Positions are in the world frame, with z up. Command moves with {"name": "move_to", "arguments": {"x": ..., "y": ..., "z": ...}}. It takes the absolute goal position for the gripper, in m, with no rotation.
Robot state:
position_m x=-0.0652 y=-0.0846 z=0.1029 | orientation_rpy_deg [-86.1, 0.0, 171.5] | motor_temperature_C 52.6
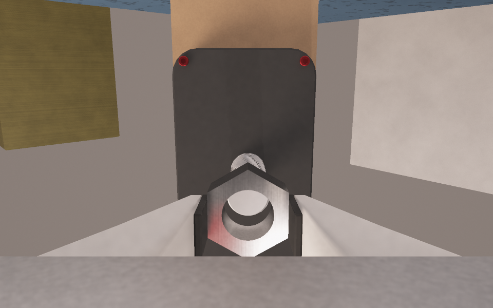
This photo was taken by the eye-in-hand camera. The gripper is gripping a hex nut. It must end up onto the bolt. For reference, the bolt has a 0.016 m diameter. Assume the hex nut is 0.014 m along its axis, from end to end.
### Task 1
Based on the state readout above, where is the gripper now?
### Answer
x=-0.0652 y=-0.0846 z=0.1029

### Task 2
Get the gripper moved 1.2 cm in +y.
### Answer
{"name": "move_to", "arguments": {"x": -0.0652, "y": -0.0726, "z": 0.1029}}

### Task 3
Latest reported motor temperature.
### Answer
52.6 C
